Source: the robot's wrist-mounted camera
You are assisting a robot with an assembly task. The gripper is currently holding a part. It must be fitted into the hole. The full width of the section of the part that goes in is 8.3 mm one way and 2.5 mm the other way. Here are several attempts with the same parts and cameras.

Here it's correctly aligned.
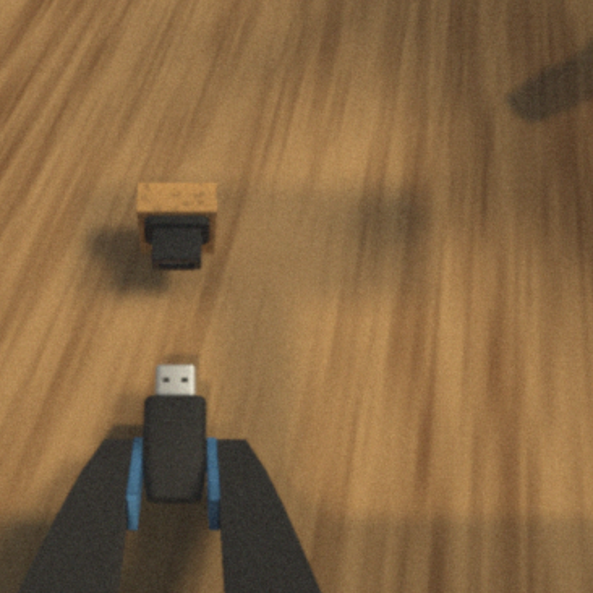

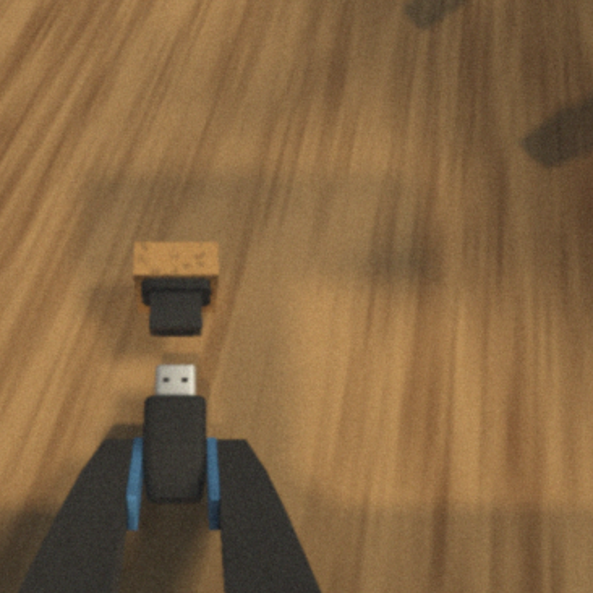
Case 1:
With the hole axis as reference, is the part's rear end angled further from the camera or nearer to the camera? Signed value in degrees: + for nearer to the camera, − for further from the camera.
0

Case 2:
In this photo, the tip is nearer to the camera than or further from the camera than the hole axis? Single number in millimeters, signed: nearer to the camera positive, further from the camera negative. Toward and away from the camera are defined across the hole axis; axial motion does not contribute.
0

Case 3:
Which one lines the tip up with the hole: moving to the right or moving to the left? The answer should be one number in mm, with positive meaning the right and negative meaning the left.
0

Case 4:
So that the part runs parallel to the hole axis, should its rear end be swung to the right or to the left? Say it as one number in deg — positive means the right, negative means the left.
0

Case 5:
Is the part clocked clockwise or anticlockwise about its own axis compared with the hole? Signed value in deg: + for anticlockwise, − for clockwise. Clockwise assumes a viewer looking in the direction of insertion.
0
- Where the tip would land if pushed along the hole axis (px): (175, 331)
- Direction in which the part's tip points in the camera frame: [0.00, -0.83, 0.56]

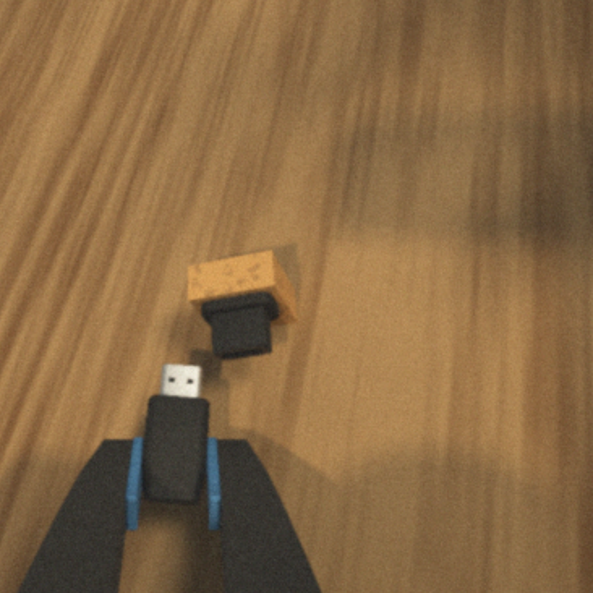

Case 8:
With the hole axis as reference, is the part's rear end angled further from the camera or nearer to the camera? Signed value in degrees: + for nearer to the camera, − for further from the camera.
-1

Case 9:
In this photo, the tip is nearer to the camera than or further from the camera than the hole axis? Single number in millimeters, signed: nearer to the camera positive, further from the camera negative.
-5

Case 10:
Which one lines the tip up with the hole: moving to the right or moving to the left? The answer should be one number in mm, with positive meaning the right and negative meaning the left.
12

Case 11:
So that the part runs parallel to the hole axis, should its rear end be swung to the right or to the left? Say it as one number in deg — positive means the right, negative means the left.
5

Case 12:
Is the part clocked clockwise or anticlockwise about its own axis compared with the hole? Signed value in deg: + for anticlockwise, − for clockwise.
-22
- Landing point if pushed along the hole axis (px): (182, 363)
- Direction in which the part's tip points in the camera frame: [0.08, -0.84, 0.53]

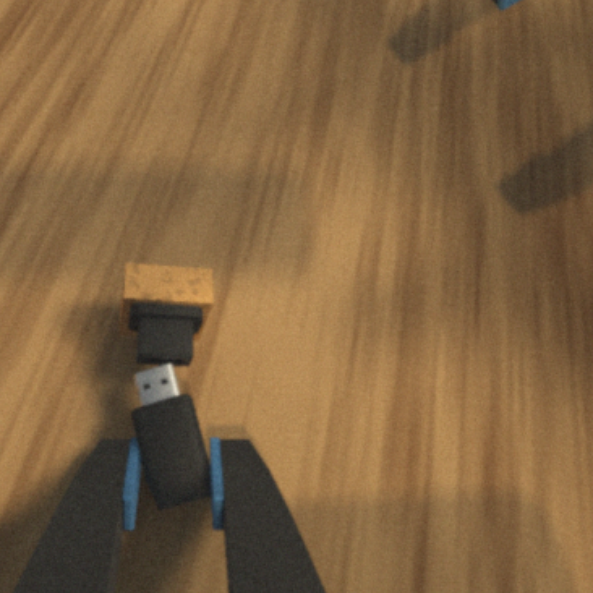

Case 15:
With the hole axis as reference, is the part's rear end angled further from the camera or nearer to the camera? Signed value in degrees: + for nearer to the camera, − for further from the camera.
-7

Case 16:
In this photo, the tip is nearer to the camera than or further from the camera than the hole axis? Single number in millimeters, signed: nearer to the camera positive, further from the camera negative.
-1

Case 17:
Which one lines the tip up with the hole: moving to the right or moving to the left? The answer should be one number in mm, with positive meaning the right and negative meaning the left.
2

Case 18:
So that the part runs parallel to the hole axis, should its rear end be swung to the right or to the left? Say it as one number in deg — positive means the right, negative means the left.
-15

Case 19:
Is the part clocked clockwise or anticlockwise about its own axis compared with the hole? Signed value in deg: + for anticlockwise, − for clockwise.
17
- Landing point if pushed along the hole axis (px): (152, 363)
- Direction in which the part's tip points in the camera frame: [-0.26, -0.87, 0.43]

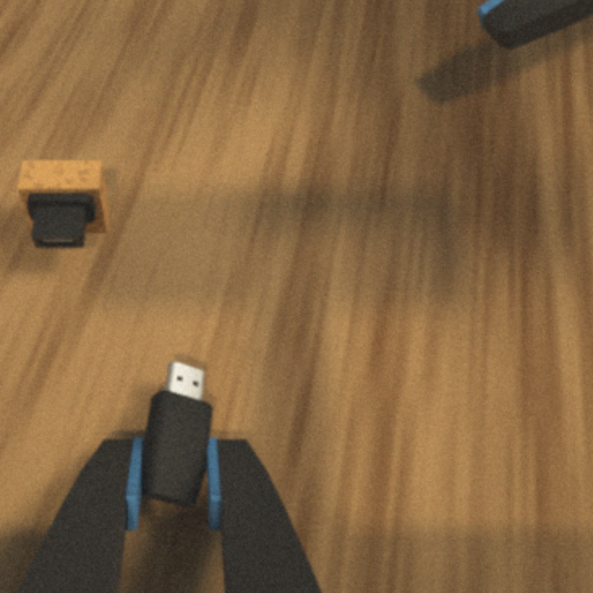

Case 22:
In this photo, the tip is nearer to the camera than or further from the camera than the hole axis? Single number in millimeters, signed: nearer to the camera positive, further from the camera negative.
-1

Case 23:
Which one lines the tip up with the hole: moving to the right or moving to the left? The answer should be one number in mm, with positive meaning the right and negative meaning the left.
-29

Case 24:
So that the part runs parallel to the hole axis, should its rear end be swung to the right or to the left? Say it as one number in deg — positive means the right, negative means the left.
8

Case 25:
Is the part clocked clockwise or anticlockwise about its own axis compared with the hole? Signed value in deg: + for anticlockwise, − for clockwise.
-27
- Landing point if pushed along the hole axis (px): (187, 252)
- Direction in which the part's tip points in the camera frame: [0.13, -0.82, 0.56]

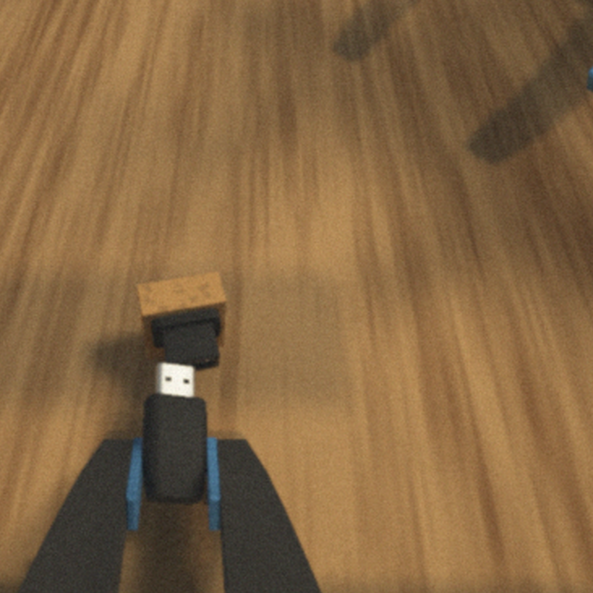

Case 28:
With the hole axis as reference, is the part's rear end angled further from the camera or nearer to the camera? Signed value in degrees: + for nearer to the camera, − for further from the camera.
-7

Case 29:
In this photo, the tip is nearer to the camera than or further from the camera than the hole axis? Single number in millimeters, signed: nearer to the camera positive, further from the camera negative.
3

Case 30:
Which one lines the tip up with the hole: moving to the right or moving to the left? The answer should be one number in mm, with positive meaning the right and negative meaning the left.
4

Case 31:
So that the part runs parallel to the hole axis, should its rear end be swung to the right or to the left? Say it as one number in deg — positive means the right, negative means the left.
11

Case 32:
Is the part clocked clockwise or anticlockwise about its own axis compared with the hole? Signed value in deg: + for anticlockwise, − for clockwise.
-19
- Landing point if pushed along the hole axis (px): (174, 363)
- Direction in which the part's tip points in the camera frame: [0.00, -0.83, 0.56]

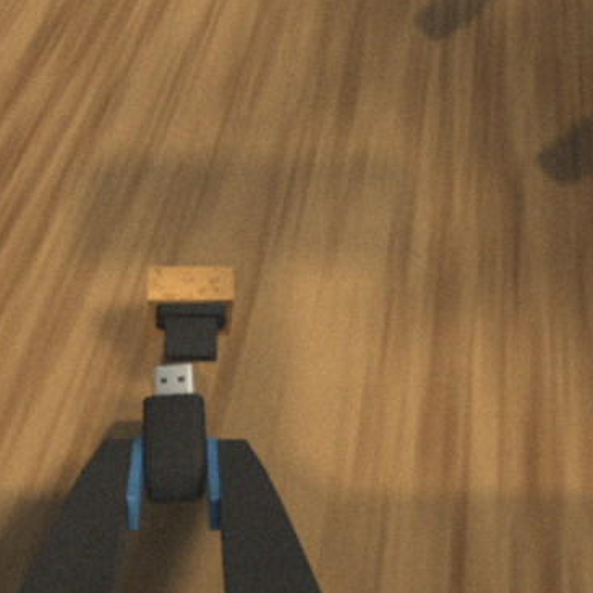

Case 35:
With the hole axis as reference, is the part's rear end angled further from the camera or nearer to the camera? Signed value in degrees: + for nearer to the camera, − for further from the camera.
2

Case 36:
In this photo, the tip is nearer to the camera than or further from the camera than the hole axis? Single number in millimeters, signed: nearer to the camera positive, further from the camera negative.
1

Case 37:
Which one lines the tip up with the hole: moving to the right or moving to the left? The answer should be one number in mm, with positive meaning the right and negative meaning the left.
4

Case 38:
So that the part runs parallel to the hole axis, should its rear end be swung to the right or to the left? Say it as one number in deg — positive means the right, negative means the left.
-2

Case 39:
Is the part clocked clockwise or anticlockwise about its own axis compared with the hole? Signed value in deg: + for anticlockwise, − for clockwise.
5
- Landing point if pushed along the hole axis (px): (173, 356)
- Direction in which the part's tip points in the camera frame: [-0.03, -0.81, 0.58]

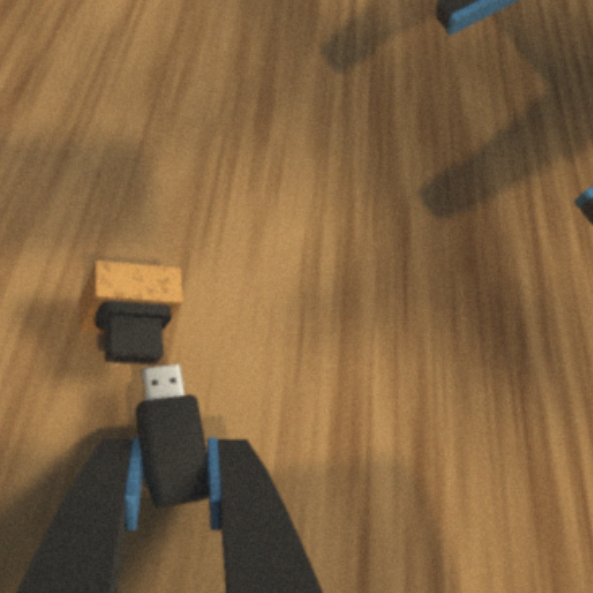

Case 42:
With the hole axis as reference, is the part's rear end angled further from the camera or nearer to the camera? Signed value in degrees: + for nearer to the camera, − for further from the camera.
-2

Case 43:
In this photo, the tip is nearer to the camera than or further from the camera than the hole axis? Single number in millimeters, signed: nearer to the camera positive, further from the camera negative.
-1

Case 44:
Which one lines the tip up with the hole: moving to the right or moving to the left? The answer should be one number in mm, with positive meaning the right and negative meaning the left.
-5

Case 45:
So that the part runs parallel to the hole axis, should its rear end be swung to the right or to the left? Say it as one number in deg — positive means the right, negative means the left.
-6

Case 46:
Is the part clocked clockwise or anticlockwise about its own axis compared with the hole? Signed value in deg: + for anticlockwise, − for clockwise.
8
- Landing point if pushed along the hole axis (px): (160, 360)
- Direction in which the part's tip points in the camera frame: [-0.17, -0.86, 0.49]
